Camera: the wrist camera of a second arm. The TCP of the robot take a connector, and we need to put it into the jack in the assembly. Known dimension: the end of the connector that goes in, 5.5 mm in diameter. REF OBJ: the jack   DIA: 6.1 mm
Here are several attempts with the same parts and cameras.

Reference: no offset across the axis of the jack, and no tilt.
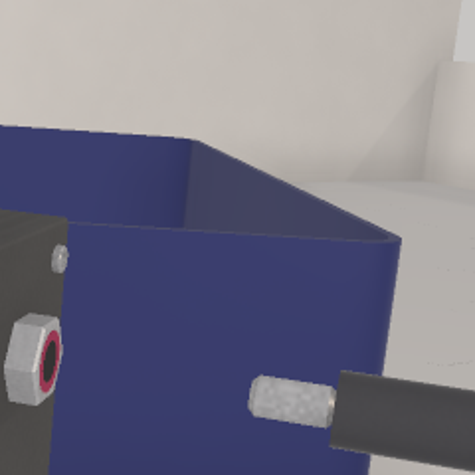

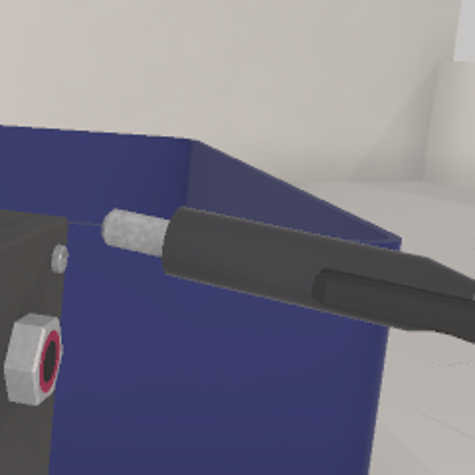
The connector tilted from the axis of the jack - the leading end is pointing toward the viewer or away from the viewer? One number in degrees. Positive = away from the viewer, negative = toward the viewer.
7.9
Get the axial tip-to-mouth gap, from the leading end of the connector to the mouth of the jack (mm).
2

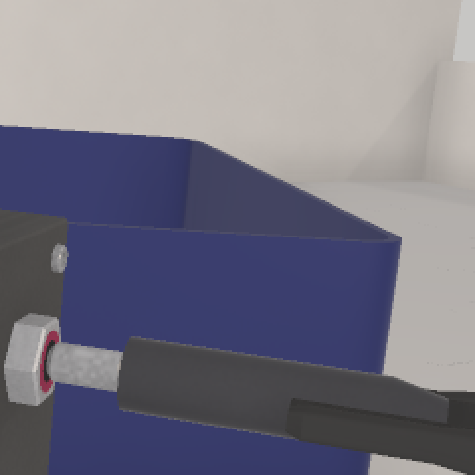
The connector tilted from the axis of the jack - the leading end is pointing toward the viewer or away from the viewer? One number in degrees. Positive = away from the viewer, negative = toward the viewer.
-0.3
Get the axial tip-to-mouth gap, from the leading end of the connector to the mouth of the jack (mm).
0

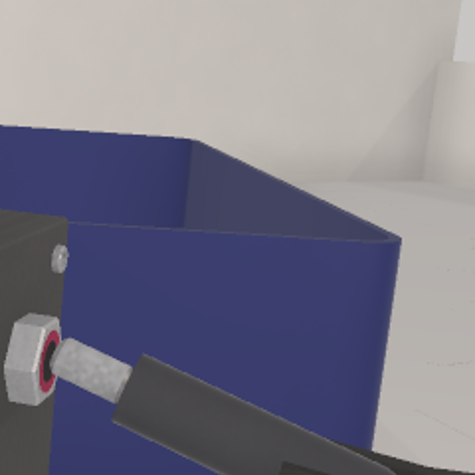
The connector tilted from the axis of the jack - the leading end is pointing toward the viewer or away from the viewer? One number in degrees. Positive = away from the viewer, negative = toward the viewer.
-6.0
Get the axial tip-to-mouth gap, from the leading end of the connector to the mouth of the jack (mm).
2

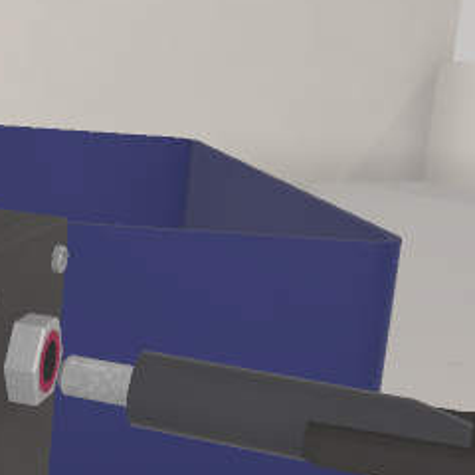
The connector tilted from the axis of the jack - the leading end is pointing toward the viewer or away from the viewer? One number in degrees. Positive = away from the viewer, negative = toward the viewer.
4.0
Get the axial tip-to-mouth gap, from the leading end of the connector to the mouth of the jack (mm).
3

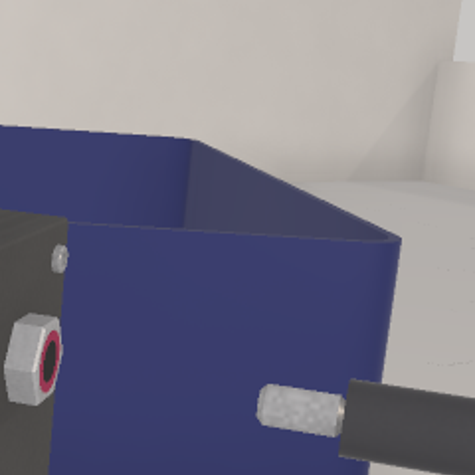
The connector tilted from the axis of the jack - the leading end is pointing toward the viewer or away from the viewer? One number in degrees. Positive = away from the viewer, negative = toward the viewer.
0.0
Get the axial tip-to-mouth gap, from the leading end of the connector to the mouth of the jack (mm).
30

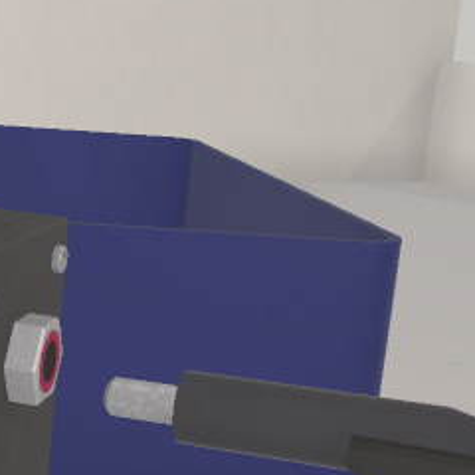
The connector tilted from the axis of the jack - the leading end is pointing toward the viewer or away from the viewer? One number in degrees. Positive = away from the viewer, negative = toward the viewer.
4.9
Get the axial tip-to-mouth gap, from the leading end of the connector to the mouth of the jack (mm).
8

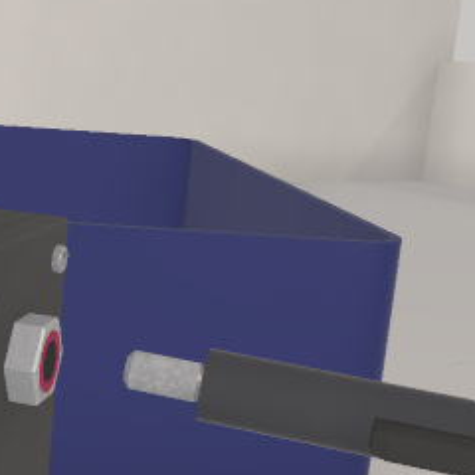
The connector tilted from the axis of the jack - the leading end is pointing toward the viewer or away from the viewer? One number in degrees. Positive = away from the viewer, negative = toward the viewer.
-3.9
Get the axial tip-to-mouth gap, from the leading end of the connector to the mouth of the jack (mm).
10
